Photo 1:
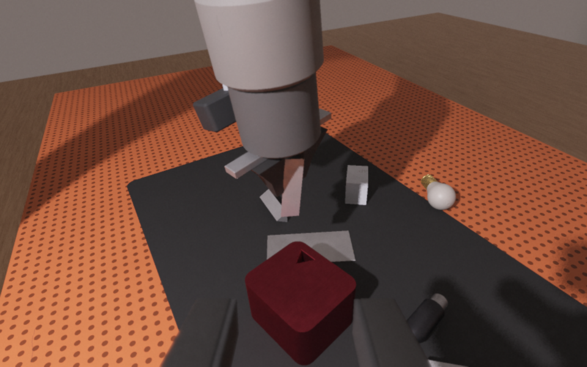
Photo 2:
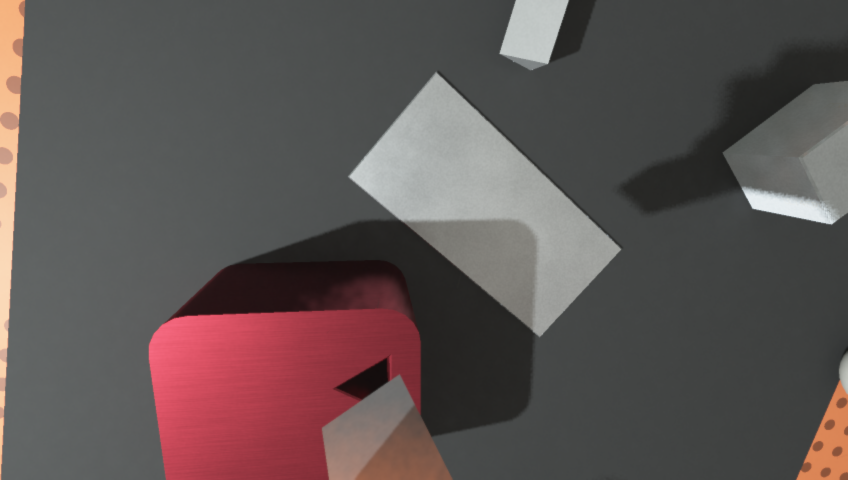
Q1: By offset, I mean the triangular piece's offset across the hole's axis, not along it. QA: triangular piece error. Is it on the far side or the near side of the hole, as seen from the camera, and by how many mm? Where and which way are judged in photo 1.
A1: Far side, 13.5 mm
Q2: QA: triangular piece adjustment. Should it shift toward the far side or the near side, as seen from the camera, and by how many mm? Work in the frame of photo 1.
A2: Near side, 13.5 mm
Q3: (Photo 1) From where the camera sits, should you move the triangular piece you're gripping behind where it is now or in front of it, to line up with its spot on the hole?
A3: In front
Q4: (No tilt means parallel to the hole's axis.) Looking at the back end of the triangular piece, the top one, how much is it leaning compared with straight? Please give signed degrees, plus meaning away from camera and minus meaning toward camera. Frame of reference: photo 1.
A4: +7.1°
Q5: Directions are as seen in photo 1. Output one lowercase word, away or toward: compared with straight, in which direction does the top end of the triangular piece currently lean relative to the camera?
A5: away
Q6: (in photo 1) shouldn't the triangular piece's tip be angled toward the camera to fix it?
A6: no
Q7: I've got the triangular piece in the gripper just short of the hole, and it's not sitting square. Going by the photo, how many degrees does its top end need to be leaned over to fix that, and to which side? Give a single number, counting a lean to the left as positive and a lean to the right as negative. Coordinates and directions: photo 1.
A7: 7.0°
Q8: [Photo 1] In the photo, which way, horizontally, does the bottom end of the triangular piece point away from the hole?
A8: Left
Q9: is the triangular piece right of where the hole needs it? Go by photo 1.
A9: no
